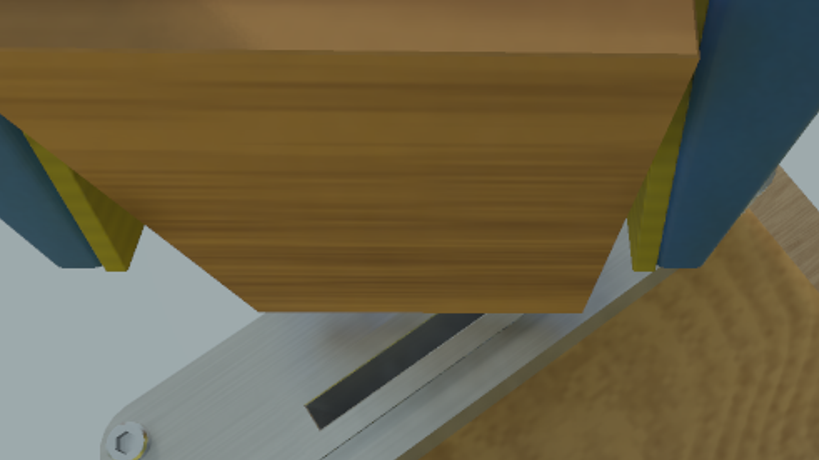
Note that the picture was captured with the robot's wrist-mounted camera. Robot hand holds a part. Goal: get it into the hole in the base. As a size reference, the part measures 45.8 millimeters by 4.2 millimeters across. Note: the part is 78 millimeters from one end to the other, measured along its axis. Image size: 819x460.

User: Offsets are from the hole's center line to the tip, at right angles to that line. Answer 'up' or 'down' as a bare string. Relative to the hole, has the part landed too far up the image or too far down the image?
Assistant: up

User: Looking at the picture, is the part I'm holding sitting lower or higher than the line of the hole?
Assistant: higher

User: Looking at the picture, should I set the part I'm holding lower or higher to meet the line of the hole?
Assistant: lower

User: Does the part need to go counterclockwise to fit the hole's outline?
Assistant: Yes

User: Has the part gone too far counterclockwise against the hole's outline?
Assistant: No

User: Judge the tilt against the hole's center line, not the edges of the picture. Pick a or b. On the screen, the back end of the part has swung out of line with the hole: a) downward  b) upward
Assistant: b

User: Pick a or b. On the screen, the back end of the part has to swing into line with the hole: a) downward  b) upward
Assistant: a

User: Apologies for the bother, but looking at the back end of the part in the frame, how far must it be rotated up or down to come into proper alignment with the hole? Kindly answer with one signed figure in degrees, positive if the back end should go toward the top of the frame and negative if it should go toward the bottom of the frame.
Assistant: -2°
